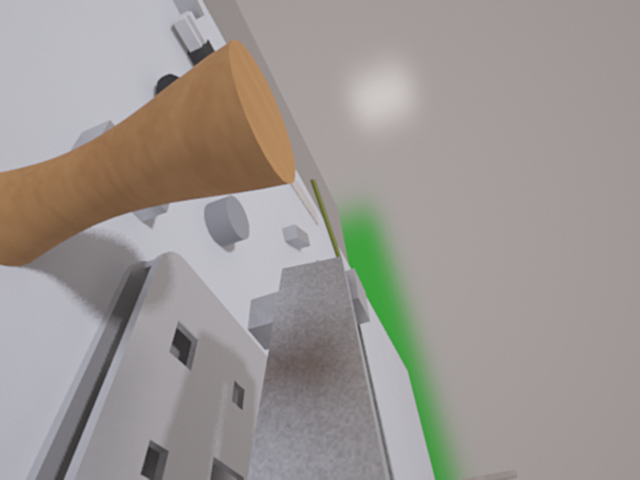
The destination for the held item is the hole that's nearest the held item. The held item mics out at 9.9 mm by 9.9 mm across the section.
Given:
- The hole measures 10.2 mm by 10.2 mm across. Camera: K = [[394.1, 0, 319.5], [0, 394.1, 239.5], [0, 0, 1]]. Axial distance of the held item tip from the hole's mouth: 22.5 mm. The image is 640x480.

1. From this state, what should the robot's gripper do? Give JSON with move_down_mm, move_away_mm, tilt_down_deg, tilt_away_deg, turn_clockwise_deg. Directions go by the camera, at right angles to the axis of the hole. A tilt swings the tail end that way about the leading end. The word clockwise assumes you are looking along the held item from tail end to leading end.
{"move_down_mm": 0.0, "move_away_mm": 0.0, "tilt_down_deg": 0, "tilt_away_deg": 0, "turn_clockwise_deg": 0}
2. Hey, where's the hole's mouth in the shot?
x=185, y=345
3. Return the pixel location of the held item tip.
x=257, y=324
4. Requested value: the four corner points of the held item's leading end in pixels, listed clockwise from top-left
x=250, y=299, x=267, y=320, x=264, y=350, x=247, y=329
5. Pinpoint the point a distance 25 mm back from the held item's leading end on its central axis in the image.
x=346, y=299
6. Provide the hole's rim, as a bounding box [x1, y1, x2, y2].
[170, 320, 199, 370]
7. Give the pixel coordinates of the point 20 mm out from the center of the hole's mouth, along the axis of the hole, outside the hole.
x=249, y=327
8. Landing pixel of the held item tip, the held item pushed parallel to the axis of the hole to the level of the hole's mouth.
x=185, y=345
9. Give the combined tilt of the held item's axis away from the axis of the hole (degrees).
0.1°
